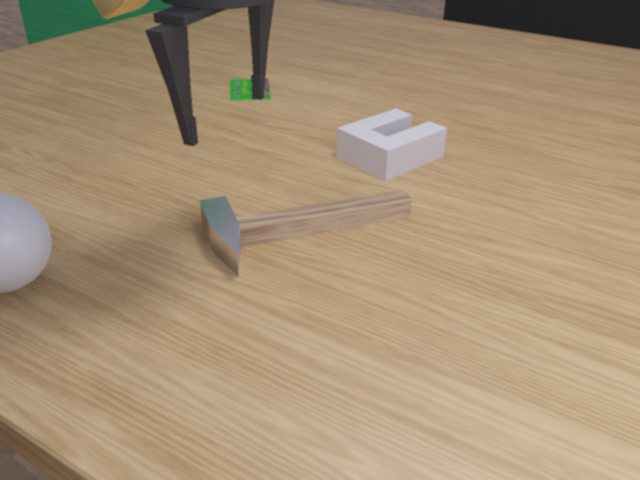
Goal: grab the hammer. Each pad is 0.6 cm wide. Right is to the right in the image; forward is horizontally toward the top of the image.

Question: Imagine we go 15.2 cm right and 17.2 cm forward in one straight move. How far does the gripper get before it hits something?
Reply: All the way
